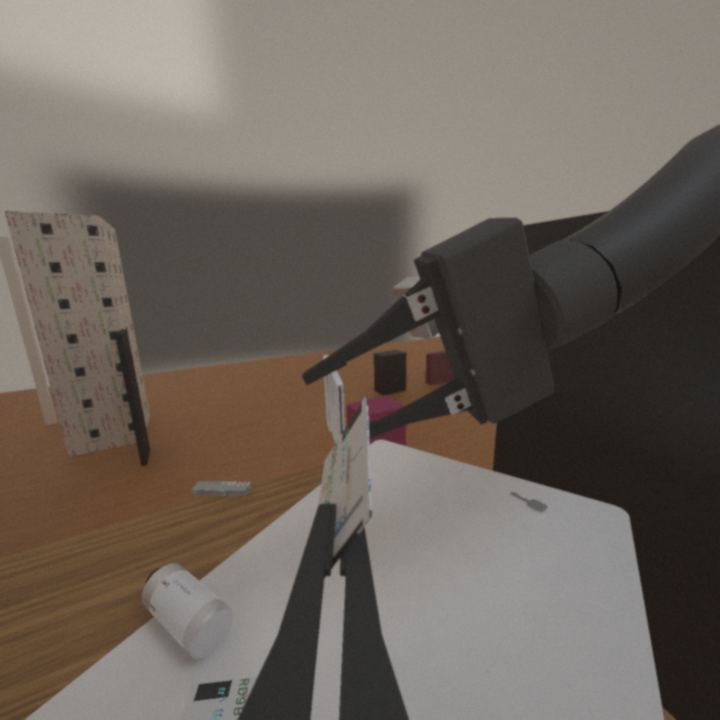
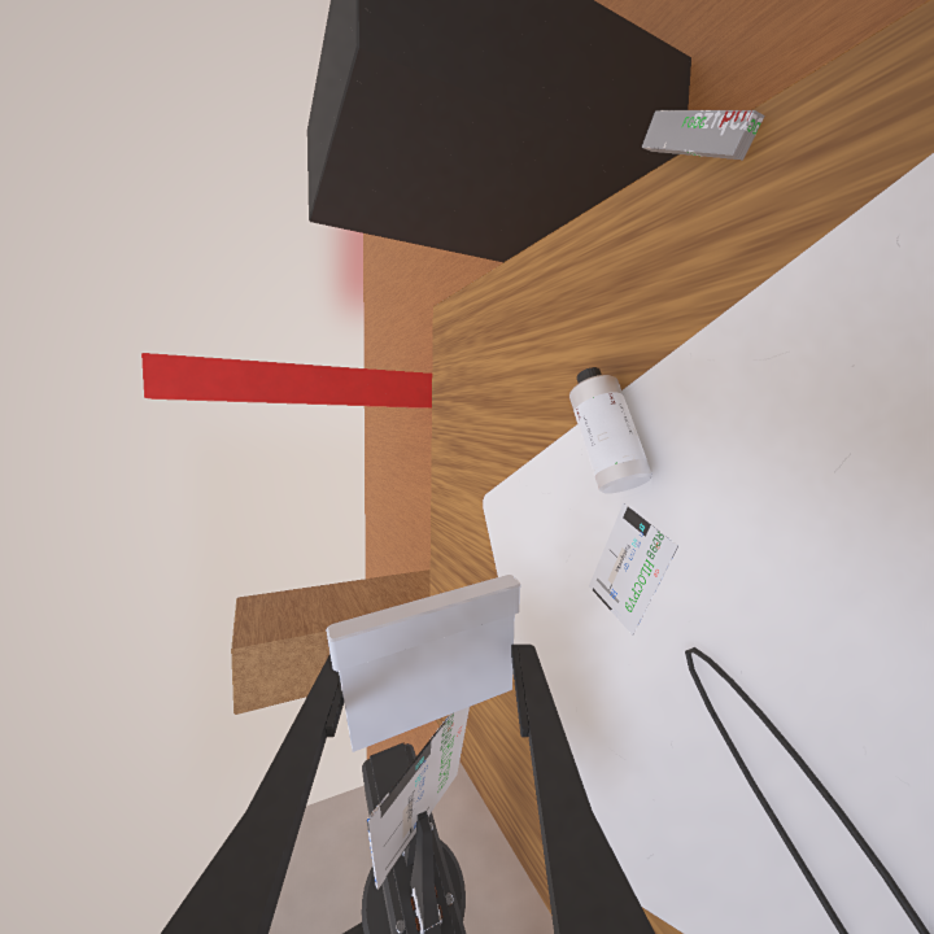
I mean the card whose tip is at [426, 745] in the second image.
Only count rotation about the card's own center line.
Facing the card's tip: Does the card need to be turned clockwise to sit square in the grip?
Yes
